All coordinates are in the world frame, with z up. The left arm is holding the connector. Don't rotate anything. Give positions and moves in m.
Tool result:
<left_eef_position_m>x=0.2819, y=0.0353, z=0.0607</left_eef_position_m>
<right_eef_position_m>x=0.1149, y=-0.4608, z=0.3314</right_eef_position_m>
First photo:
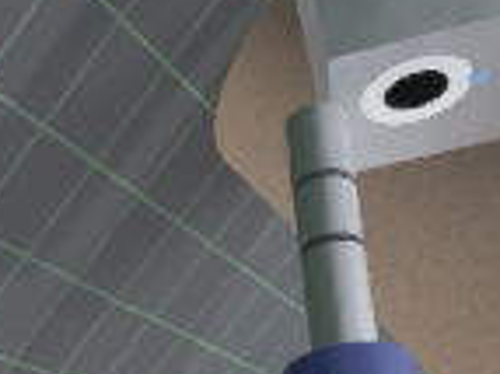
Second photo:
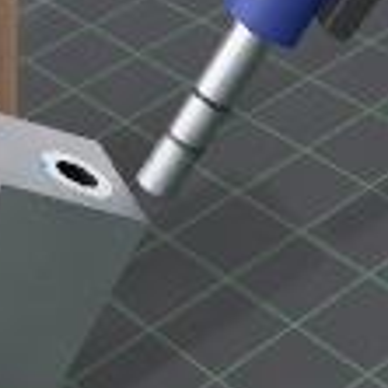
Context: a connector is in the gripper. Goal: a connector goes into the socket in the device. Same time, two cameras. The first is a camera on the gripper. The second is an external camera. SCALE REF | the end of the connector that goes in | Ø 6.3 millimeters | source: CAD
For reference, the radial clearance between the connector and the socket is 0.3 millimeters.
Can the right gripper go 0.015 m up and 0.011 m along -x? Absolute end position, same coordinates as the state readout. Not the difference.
x=0.1039, y=-0.4608, z=0.3464
